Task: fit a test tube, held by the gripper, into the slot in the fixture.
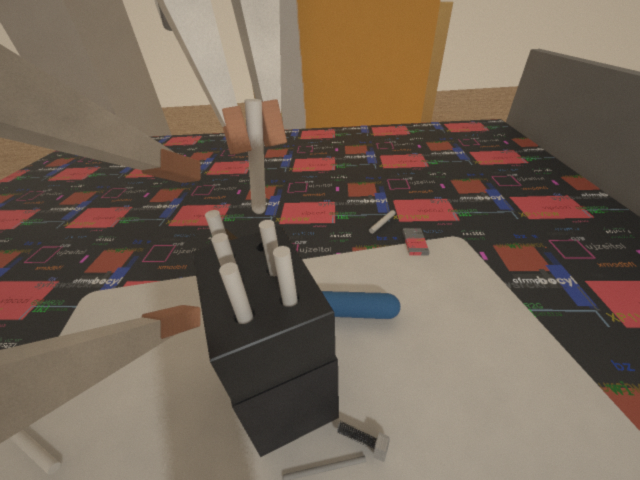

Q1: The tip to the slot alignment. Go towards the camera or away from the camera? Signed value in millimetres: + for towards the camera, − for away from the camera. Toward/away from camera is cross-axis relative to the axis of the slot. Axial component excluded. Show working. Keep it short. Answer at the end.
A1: Tip at [259, 213], slot at [264, 245]
Gap along the axis ≈ 29.9 mm
Pushed straight in, it lands at [266, 249]
Its miss has a component of 4.1 px towards the camera
Scale that way ≈ 0.9 px/mm
Offset = 4.1 / 0.9 = 4.6 mm
Answer: -4.6

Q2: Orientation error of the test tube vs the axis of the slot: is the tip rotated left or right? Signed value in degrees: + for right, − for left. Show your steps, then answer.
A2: Tip at [259, 213]
50 mm back along its center line: [254, 129]
If it were straight, that would be at [241, 131]
The difference has a component of 13.4 px right
At about 1.94 px/mm, that's 13.4 / 1.94 = 6.9 mm
Its back end leans asin(6.9 / 50) = 8° that way, so its tip points left
Answer: -8

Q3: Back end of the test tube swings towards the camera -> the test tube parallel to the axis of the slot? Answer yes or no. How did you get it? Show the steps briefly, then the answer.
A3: If it were straight, the test tube would be seen about 58° from end-on
It's seen about 61° from end-on
Its back end leans 61 - 58 = 3° away from the camera, so its tip points towards the camera
Answer: Yes

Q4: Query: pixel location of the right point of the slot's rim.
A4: [271, 244]

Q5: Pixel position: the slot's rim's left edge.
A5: [256, 247]

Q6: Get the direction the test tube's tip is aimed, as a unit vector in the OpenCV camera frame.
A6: [-0.05, 0.82, 0.57]

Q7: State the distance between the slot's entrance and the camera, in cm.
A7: 20.7 cm
